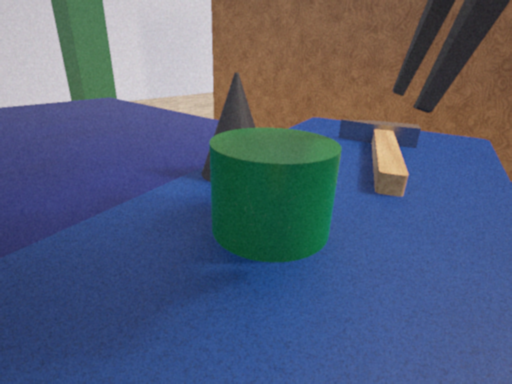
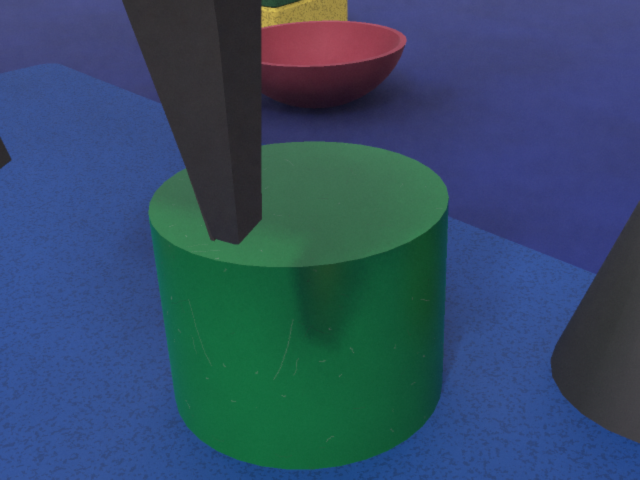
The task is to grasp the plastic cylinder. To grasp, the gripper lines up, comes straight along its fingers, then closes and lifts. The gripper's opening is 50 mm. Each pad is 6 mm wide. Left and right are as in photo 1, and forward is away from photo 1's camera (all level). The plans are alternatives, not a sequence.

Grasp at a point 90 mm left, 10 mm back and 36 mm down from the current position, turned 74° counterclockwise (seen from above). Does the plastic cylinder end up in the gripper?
No.

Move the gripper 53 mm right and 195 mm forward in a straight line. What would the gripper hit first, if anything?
Nothing

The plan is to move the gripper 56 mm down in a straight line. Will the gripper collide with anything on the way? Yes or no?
No

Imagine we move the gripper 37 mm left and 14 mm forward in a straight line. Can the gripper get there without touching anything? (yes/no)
yes
